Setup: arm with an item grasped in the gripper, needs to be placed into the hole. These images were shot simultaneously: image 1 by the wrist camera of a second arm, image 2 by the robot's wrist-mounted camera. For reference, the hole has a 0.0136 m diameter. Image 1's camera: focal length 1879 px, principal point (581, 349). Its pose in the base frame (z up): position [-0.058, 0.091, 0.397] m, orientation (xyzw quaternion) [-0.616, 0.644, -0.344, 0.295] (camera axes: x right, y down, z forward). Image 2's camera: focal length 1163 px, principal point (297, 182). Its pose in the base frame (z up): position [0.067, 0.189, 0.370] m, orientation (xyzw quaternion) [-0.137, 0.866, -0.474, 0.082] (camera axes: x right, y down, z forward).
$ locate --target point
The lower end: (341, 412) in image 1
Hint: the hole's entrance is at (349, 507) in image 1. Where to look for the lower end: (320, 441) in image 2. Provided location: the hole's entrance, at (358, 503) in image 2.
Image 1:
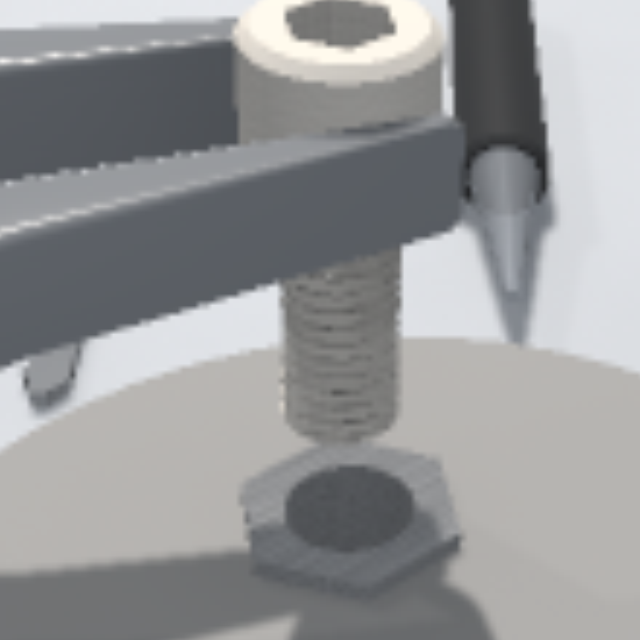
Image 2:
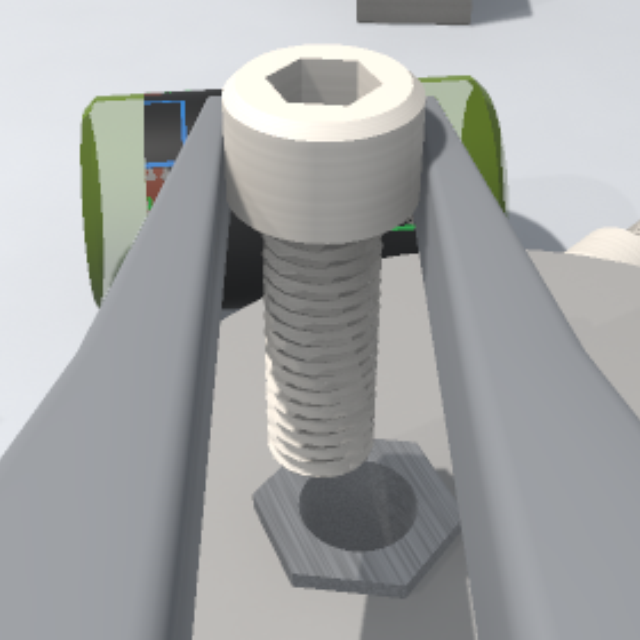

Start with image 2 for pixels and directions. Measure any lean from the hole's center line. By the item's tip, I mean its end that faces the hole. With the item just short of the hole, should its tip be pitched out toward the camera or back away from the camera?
Back away from the camera
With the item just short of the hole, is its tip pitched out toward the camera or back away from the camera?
Out toward the camera
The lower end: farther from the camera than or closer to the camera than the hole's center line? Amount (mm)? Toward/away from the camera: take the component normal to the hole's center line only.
0.5 mm farther
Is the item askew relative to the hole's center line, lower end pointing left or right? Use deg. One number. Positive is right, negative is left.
0
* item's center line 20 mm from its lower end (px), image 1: (340, 248)
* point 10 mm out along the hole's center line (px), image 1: (346, 432)
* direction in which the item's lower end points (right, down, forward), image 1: [-0.07, 0.81, 0.59]
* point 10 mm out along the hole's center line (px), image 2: (359, 440)
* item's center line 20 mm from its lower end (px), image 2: (321, 295)
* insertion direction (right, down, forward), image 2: [0.01, 0.84, 0.54]
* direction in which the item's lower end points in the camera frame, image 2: [0.00, 0.86, 0.51]
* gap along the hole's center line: 9.2 mm
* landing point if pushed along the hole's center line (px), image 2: (320, 499)
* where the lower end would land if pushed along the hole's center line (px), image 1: (344, 481)
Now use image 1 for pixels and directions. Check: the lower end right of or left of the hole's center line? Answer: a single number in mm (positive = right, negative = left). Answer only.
-0.5
